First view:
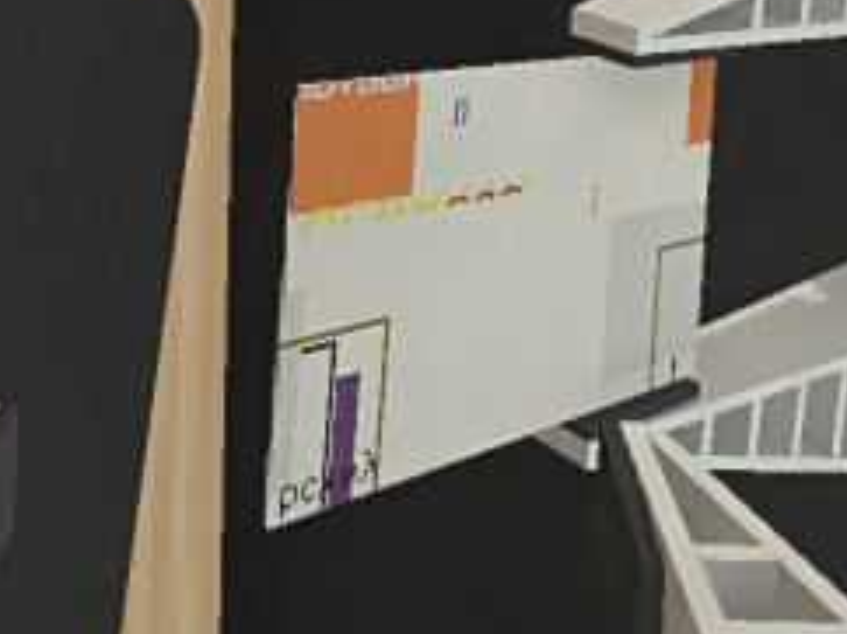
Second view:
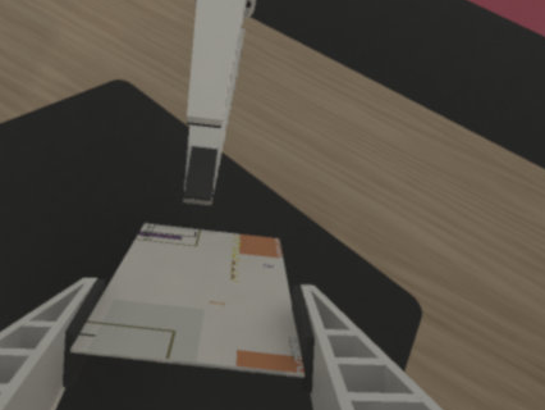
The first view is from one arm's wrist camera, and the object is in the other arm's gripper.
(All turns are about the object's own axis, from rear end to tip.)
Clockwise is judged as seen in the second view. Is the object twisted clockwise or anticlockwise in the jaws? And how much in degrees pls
Clockwise, 4°
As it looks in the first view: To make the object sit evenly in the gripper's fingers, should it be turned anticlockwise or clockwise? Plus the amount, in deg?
Clockwise, 4°
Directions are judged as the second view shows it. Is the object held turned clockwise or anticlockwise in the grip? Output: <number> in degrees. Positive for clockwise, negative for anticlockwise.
4
